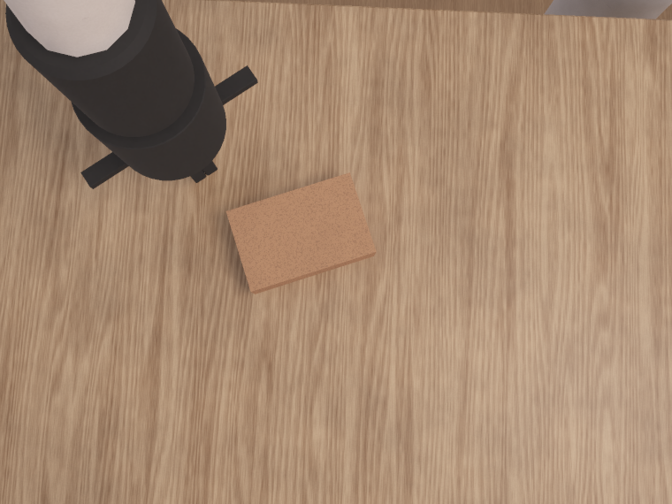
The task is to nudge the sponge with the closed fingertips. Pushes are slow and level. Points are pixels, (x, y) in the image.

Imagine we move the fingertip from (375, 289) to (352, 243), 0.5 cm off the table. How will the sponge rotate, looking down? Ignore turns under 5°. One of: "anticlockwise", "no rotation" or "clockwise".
anticlockwise
